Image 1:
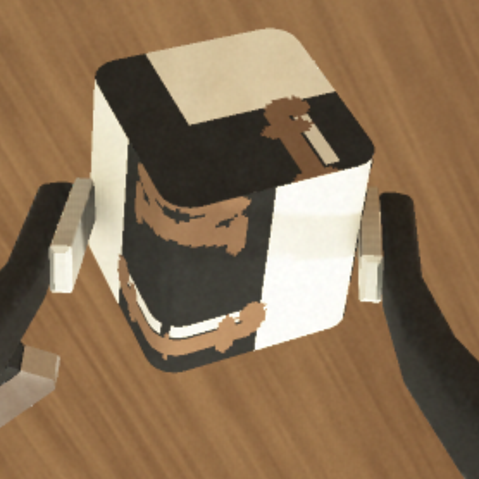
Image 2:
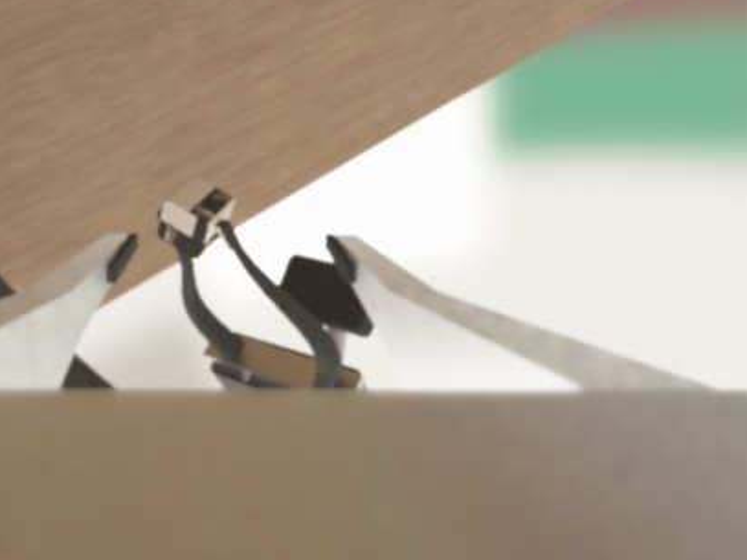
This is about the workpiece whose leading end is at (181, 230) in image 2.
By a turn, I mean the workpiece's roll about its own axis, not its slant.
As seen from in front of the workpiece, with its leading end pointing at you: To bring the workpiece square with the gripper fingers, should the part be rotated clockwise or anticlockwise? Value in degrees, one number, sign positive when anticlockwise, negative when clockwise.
27
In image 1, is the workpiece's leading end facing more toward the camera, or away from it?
away
